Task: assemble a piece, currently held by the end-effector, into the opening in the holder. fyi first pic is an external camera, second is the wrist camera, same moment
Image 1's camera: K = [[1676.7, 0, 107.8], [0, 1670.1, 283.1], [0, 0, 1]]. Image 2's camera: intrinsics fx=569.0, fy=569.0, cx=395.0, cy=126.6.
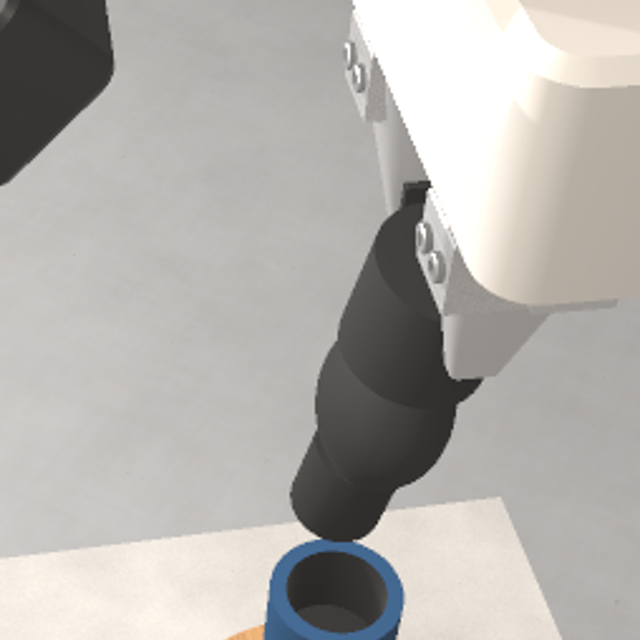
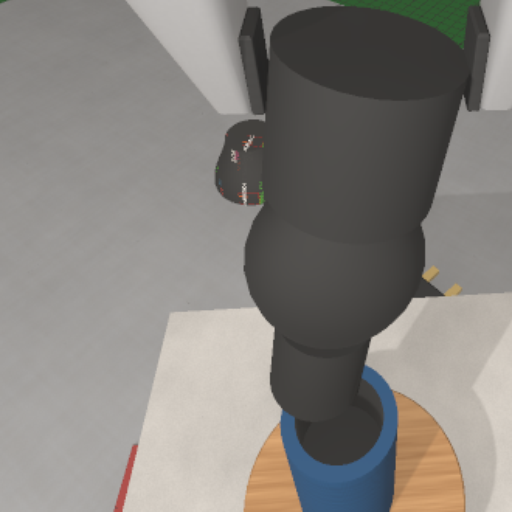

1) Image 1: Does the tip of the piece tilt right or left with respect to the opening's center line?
Left

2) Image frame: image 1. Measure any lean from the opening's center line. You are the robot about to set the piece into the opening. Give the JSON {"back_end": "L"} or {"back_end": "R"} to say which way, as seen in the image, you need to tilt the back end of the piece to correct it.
{"back_end": "L"}

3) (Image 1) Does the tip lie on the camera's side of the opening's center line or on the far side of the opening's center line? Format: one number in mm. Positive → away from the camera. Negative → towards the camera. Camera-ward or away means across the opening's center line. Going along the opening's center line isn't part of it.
+3.7

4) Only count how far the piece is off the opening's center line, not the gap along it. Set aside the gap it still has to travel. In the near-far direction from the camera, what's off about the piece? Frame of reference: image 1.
It's too far from the camera.

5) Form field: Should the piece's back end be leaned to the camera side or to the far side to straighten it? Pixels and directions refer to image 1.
The back end should be leaned 6.4° to the far side.

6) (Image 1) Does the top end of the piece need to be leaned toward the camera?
No

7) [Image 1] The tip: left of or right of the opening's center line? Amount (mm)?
Left, 4.1 mm

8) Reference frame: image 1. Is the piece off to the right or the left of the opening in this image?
The left
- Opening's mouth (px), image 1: (336, 591)
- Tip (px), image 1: (334, 504)
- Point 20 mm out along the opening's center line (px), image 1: (344, 543)
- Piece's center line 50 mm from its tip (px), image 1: (390, 391)
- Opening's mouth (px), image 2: (339, 416)
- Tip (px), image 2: (315, 379)
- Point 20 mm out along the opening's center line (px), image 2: (336, 386)
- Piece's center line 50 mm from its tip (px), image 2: (338, 244)
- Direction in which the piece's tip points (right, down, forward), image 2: [-0.18, 0.82, 0.55]
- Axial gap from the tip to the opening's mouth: 30.0 mm
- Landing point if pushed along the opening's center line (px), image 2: (322, 426)
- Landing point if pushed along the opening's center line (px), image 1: (323, 577)
